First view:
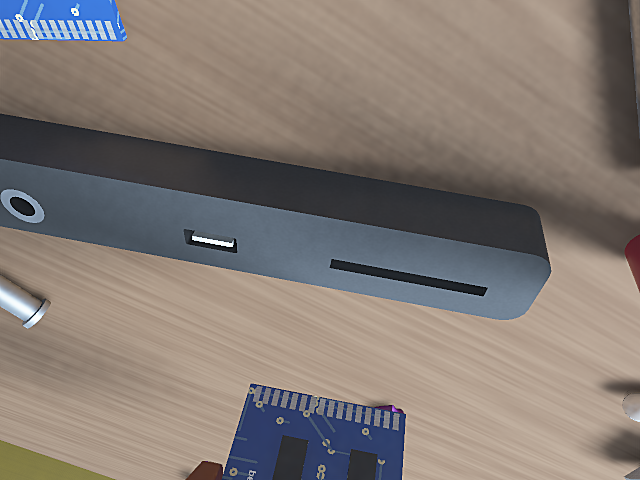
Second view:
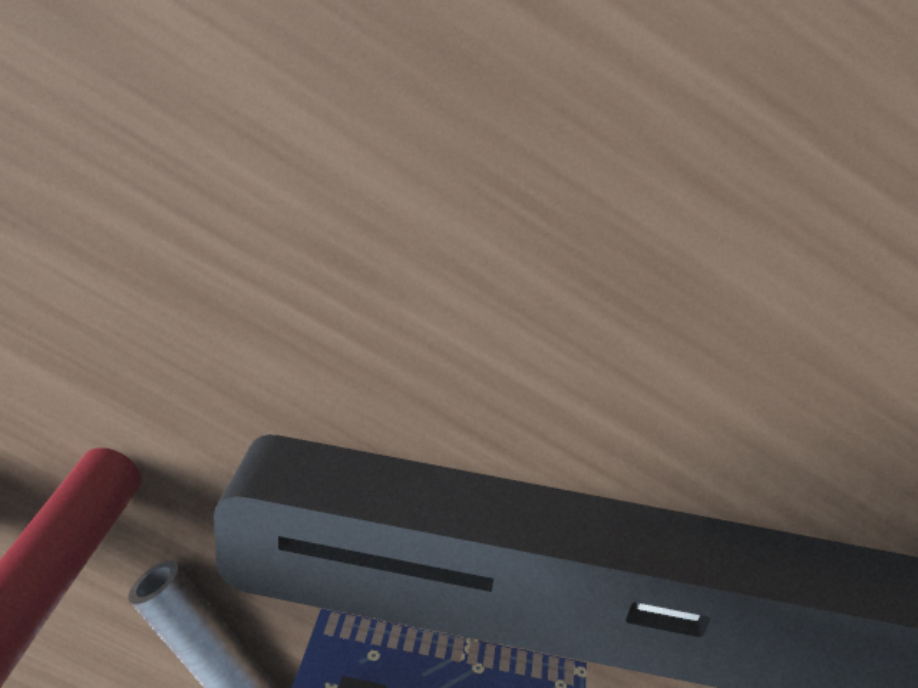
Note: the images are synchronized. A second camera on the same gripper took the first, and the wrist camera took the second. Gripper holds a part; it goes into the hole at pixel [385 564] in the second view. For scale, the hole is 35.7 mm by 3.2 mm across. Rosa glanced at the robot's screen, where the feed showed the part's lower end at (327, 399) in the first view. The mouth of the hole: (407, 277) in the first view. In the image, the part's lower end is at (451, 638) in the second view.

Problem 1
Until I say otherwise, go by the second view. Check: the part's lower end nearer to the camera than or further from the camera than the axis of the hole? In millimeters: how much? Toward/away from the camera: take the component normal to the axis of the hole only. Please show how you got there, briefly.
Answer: The second view: leading end at (451, 638), hole at (385, 564)
The first view: leading end at (327, 399), hole at (407, 277)
Let g be the gap along the axis, d the offset away from the second view's camera, and s the offset to the right in the second view
s ≈ 11.7 mm
In the second view it looks 6.5 mm out along the axis: 0.75 g + 0.66 d - 0.04 s = 6.5
In the first view it looks 27.7 mm out along the axis: 0.74 g - 0.65 d - 0.15 s = 27.7
Solving: g = 24.6 mm, d = -17.4 mm
Answer: Nearer, 17.4 mm

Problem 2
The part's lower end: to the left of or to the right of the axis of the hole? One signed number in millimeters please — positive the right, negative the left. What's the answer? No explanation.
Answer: 11.7

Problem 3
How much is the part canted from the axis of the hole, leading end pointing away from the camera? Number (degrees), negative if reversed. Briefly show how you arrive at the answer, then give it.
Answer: If it were straight, the part would be seen about 52° from end-on
It's seen about 50° from end-on
Its rear end leans 52 - 50 = 2° nearer to the camera, so its leading end points further from the camera
Answer: 2
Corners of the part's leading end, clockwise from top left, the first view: (250, 382), (406, 413), (404, 416), (251, 386)
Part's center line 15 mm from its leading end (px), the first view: (314, 471)
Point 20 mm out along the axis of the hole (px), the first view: (402, 352)
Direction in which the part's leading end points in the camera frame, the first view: [0.17, -0.72, 0.68]
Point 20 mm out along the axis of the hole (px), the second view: (354, 668)
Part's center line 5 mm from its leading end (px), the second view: (445, 670)
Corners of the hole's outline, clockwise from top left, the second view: (278, 536), (494, 578), (491, 592), (278, 549)
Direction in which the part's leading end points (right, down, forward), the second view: [0.14, -0.49, 0.86]
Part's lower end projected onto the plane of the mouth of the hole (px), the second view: (476, 505)
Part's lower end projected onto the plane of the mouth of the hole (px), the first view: (343, 310)

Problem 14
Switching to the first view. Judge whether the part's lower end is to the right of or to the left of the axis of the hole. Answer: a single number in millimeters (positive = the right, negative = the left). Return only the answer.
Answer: -14.0
